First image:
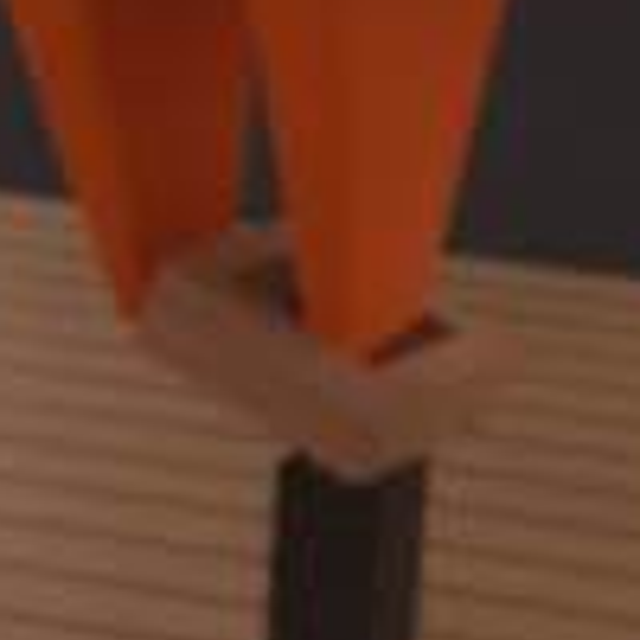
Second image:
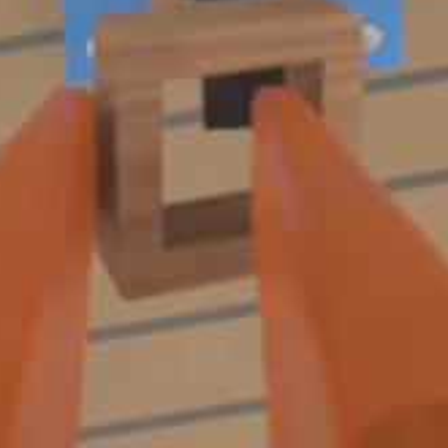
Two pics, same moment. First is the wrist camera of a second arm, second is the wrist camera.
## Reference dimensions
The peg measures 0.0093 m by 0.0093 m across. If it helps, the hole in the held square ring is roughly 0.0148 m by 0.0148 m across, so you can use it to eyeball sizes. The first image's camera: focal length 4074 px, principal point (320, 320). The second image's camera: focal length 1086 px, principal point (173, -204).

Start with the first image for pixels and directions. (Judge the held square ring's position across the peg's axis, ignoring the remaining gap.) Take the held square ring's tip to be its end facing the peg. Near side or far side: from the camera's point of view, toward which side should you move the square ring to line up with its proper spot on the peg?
Near side
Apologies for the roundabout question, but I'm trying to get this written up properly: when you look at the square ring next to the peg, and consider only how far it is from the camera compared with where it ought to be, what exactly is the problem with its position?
It's too far from the camera
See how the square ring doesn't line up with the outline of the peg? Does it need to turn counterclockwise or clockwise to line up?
counterclockwise
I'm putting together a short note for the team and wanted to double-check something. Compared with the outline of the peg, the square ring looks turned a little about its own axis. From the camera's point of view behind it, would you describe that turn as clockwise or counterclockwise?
Clockwise
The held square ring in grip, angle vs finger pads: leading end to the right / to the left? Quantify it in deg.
Hard to tell from this view: somewhere between 34° left and 26° right. A closer look or another angle would help.
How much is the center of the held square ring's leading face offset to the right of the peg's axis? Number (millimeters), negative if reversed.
-4.0
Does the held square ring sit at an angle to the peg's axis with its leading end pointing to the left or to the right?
left
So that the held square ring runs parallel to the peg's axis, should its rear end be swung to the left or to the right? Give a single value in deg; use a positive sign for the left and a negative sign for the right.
18
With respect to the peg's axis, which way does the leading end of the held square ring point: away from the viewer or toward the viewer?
away
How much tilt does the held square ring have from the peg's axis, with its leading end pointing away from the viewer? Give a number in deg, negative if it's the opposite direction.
9
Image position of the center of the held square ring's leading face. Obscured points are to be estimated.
(308, 386)
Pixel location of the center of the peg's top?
(353, 457)
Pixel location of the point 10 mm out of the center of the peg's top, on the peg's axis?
(361, 336)
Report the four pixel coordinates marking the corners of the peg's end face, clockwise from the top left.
(275, 460), (326, 433), (430, 454), (381, 481)
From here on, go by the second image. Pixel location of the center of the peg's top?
(249, 83)
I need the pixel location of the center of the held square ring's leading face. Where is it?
(211, 119)
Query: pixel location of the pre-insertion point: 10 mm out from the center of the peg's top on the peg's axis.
(257, 128)
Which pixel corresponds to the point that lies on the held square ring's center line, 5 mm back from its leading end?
(232, 141)
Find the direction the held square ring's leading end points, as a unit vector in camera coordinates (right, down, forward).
[-0.34, -0.11, 0.94]
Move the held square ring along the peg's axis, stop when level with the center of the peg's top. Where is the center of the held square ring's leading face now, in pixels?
(210, 95)
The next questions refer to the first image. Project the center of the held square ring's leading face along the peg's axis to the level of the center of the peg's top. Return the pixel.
(304, 451)
